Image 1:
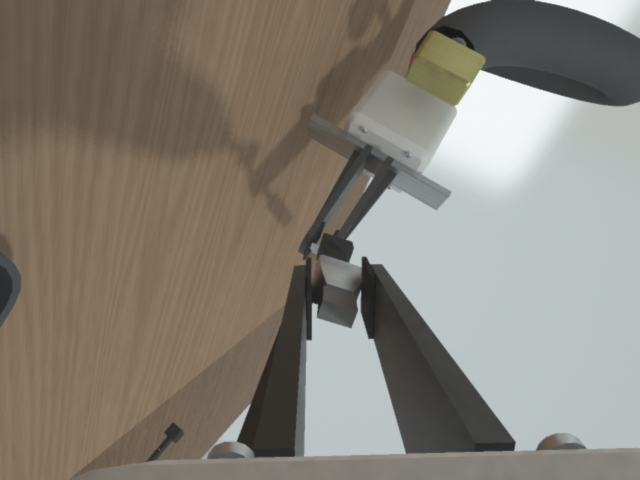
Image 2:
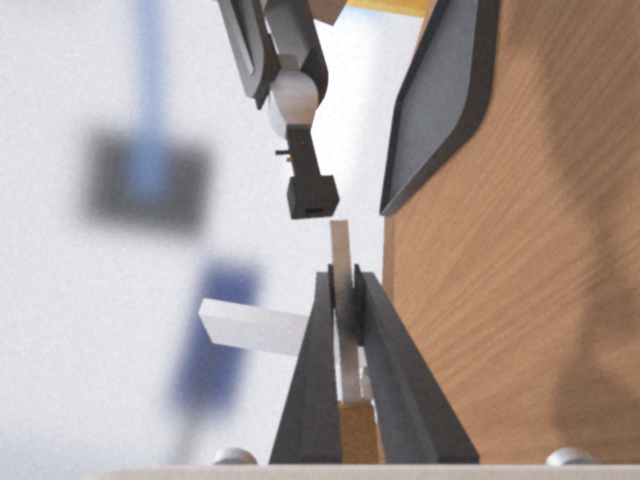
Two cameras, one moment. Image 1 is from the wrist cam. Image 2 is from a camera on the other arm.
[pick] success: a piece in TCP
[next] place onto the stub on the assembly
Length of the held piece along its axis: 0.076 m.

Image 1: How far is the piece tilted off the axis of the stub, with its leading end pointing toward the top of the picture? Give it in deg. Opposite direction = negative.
19
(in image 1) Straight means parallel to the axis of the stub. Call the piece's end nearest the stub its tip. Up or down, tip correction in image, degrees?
Down 19°
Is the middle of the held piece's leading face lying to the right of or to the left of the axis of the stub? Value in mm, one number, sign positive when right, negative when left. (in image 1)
9.2
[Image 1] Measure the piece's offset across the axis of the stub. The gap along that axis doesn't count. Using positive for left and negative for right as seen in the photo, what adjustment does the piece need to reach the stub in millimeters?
+9.2 mm
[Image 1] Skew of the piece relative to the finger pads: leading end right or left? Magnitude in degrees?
3° right
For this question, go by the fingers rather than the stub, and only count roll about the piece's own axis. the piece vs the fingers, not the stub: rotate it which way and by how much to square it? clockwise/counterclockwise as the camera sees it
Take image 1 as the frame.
counterclockwise, 18°
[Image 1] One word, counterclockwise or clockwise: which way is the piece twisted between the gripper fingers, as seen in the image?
clockwise
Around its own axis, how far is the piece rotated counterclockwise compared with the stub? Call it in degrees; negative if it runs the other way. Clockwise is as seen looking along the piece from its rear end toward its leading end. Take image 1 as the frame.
4
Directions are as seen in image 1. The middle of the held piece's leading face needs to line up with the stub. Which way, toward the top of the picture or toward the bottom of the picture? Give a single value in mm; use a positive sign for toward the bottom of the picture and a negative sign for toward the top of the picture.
-0.4
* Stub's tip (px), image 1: [317, 247]
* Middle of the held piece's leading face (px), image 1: [334, 247]
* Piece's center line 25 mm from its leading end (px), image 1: [335, 262]
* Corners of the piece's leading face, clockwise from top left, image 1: [323, 232], [353, 241], [345, 262], [316, 253]
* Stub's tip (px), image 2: [338, 220]
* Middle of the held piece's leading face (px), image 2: [315, 210]
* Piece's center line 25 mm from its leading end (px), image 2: [302, 153]
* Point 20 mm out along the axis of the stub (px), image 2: [334, 166]
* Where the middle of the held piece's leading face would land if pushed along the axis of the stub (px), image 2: [315, 219]
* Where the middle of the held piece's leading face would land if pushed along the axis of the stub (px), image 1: [334, 248]
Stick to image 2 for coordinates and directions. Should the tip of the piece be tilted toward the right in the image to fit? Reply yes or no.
no
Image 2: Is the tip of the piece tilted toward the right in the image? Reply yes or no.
yes
